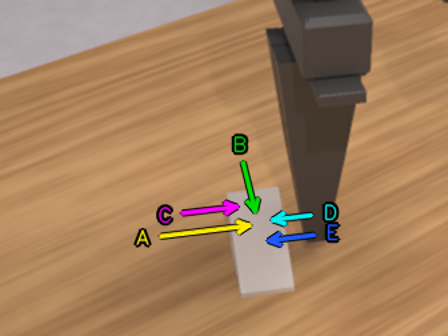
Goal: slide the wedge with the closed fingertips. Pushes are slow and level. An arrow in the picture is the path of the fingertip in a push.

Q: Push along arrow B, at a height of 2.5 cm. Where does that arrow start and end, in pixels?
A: From (243, 162) to (255, 210)

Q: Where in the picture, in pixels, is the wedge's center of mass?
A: (258, 241)

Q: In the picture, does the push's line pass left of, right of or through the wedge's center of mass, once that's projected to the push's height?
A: Through it

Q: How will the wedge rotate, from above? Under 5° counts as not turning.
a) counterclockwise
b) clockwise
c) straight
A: c
